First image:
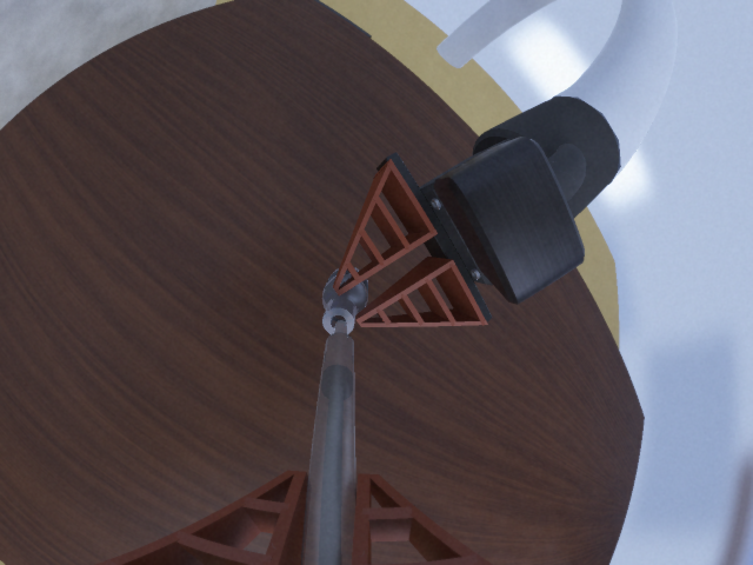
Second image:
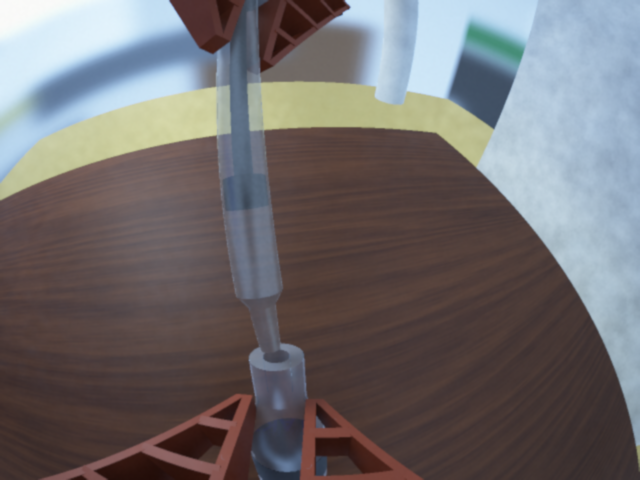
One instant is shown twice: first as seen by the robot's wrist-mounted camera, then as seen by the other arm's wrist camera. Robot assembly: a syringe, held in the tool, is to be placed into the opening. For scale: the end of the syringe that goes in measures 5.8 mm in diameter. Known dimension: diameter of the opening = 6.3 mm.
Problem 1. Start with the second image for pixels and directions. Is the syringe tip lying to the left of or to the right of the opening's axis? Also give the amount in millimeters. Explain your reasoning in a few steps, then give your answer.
Leading end at [270, 347], opening at [276, 355]
Gap along the axis ≈ 2.9 mm
Pushed straight in, it lands at [271, 358]
Its miss has a component of 4.8 px left
Scale that way ≈ 4.38 px/mm
Offset = 4.8 / 4.38 = 1.1 mm
So: 1.1 mm left
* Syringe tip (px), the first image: [341, 325]
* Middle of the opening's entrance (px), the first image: [338, 322]
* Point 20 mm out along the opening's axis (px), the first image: [331, 347]
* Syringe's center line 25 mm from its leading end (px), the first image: [338, 365]
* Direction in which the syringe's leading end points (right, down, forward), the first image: [-0.07, -0.37, 0.93]
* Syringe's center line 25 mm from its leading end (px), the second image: [250, 235]
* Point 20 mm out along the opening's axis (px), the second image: [269, 271]
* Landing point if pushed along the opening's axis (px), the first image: [342, 322]
